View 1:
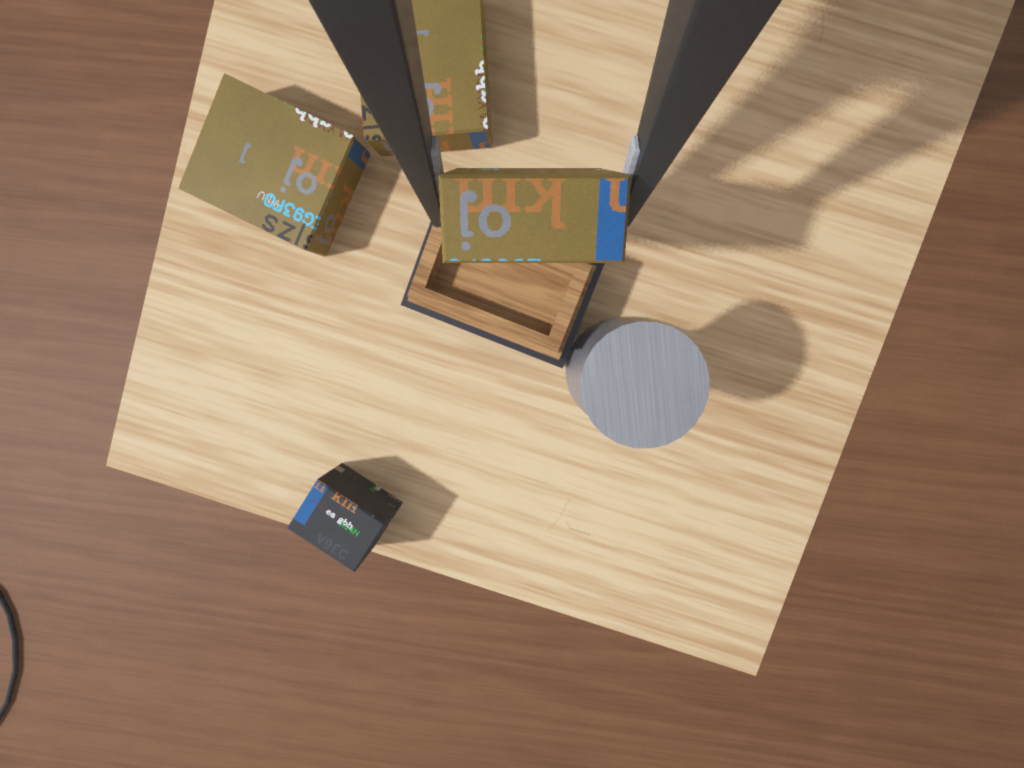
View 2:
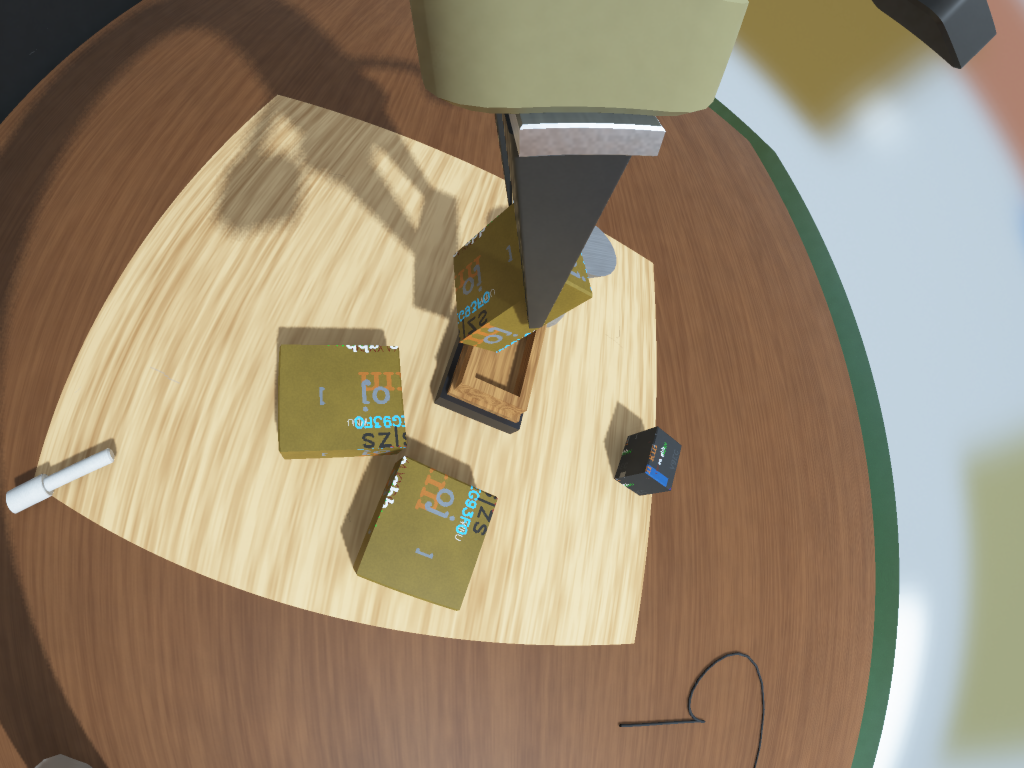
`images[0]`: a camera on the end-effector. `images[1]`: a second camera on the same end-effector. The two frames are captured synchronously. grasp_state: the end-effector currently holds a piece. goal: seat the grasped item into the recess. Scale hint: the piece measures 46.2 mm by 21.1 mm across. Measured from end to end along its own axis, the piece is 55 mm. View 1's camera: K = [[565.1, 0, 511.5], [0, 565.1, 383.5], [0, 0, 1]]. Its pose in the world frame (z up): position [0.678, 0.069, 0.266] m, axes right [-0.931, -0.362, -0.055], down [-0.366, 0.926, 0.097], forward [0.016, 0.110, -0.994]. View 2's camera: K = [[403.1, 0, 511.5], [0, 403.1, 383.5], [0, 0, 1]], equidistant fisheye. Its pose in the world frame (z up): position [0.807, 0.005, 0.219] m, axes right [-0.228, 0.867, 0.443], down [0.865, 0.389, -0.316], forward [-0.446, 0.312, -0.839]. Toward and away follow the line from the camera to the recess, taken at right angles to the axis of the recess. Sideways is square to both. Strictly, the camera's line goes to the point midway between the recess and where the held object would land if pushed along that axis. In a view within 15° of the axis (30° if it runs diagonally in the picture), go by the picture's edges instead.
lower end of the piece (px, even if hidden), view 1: [528, 201]
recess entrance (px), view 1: [498, 281]
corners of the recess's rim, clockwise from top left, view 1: [447, 225], [573, 274], [548, 336], [424, 287]
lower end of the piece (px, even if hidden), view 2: [473, 303]
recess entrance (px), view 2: [509, 344]
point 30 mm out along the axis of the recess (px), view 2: [539, 317]
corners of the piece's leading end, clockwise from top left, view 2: [453, 258], [485, 271], [494, 351], [459, 341]
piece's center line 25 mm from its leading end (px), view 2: [510, 275]
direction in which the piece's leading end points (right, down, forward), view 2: [-0.68, 0.34, 0.65]
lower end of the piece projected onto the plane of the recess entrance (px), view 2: [461, 318]
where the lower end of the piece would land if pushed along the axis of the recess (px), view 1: [529, 211]

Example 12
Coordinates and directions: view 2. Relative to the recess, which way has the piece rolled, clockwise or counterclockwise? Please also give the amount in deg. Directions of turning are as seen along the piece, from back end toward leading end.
counterclockwise, 21 deg

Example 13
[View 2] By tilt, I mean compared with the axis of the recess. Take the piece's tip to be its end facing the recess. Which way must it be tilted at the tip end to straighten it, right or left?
right

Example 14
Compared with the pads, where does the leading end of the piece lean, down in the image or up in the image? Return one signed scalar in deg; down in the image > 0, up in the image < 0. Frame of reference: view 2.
0

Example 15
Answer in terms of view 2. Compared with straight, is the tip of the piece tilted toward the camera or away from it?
The tip is tilted 14° toward the camera.

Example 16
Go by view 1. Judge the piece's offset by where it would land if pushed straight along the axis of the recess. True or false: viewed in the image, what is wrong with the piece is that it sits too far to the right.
True

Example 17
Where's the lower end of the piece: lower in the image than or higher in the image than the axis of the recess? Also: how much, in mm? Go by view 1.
higher, 25.0 mm

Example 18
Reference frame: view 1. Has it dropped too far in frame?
No
